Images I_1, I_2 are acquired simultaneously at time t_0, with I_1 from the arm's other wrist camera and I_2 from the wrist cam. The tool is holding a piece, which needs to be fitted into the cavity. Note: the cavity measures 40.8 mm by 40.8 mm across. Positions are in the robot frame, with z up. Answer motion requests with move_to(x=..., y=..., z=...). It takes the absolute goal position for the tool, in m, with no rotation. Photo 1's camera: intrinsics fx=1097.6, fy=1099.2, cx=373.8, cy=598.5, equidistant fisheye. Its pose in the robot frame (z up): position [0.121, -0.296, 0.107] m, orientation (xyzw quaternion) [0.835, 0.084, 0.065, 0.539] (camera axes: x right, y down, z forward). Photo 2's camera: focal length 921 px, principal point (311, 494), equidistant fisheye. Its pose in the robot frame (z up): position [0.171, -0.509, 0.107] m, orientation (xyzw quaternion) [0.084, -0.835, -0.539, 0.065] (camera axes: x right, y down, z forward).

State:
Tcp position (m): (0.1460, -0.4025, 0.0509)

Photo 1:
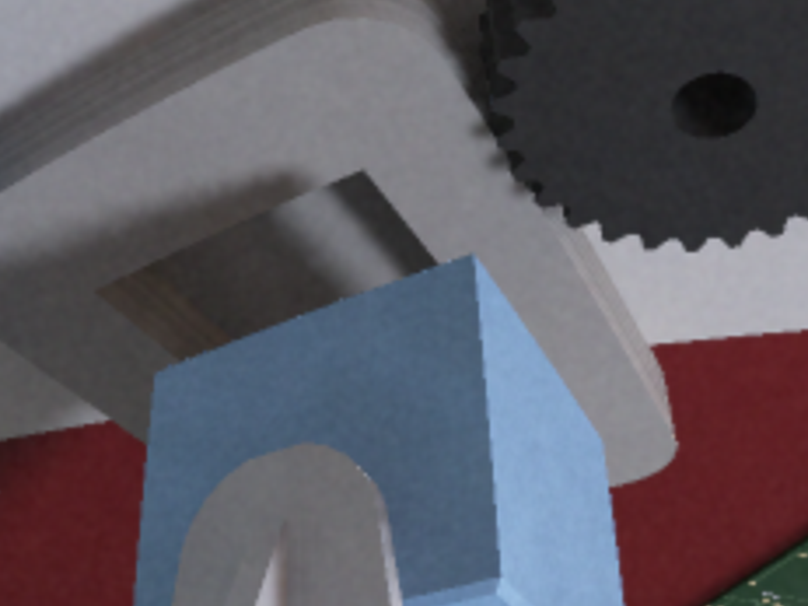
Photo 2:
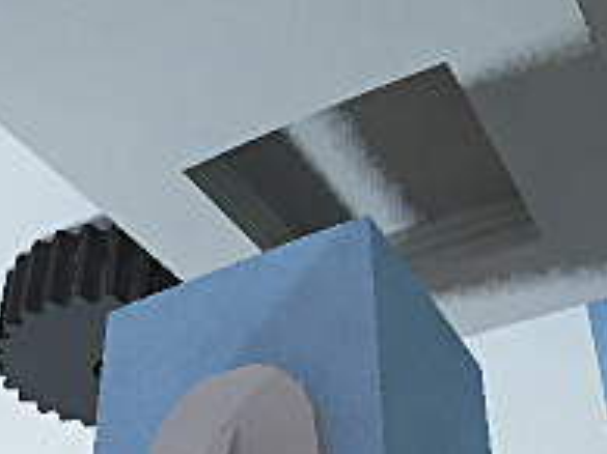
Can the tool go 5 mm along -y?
move_to(x=0.1460, y=-0.4075, z=0.0509)
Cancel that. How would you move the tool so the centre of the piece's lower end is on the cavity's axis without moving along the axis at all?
move_to(x=0.1371, y=-0.4121, z=0.0509)
